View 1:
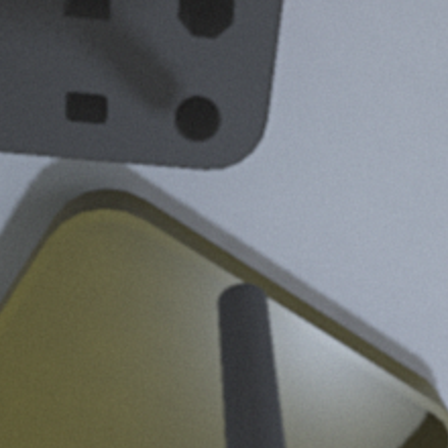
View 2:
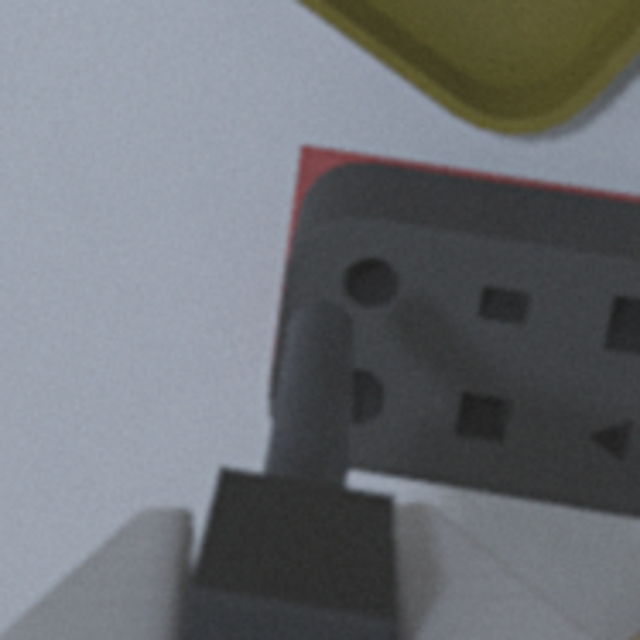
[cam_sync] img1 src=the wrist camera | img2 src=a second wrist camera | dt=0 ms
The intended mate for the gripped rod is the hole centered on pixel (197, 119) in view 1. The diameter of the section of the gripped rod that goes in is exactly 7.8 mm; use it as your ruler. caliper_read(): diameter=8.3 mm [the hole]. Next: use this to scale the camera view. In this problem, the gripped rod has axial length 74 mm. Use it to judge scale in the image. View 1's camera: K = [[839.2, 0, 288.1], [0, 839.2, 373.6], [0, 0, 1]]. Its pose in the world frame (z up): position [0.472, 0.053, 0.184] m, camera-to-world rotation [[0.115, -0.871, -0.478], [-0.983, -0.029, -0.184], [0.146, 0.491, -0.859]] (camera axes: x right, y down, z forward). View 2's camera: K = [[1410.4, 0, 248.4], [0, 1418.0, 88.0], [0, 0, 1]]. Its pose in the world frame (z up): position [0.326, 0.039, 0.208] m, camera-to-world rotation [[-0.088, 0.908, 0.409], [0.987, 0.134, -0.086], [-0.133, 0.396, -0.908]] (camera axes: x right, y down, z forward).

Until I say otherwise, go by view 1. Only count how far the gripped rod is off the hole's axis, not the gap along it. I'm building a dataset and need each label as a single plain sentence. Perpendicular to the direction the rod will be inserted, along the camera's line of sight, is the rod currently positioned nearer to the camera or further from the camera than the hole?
It is positioned further from the camera.

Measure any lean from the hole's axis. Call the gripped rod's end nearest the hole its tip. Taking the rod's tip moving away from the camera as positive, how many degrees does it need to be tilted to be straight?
8°

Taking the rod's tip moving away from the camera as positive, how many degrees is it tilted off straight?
-8°

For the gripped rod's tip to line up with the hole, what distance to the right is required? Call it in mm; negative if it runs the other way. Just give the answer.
-3

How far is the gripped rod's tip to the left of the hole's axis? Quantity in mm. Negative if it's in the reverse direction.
-3

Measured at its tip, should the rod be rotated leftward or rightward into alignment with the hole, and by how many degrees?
Leftward, 3°

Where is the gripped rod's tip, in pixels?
[242, 303]

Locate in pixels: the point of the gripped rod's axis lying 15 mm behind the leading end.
[248, 370]

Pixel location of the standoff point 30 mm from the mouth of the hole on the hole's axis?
[206, 182]

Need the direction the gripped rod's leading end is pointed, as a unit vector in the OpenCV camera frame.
[-0.10, -0.69, 0.72]

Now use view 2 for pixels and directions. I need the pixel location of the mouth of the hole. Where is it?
[371, 284]

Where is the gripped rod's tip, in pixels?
[322, 332]

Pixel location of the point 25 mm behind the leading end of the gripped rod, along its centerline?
[312, 414]

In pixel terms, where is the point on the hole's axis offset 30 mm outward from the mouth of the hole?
[362, 385]

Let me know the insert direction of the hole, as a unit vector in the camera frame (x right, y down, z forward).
[0.12, -0.30, 0.94]

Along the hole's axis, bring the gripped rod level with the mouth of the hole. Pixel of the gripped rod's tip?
[343, 194]

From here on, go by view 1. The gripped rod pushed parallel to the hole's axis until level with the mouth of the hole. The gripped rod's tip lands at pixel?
[222, 190]

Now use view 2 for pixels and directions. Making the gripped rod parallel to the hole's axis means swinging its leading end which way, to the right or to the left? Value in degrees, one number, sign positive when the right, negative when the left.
+1

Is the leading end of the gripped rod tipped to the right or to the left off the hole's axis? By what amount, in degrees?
left, 1 degree
